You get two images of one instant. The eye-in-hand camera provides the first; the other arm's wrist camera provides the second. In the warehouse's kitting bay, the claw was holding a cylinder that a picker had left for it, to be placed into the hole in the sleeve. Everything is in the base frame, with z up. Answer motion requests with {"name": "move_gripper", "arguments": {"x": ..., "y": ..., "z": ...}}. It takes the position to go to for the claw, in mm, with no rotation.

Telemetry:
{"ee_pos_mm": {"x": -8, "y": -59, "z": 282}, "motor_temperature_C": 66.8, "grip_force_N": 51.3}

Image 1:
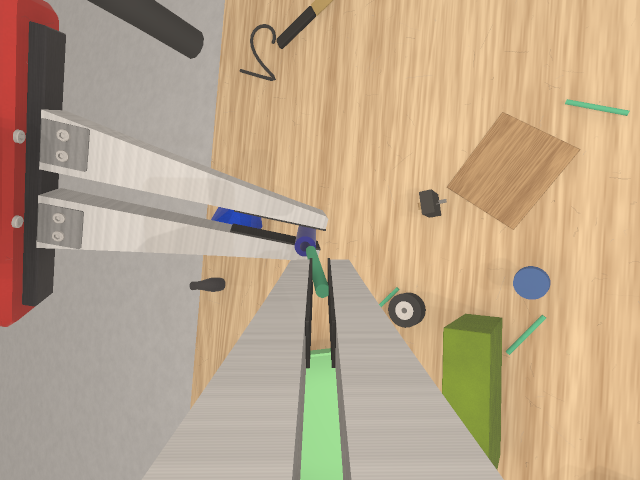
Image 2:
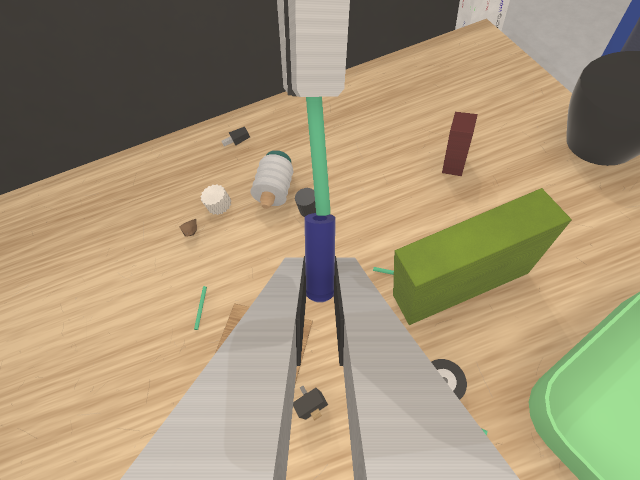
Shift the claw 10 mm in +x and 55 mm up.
{"name": "move_gripper", "arguments": {"x": 2, "y": -59, "z": 337}}
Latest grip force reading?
51.3 N
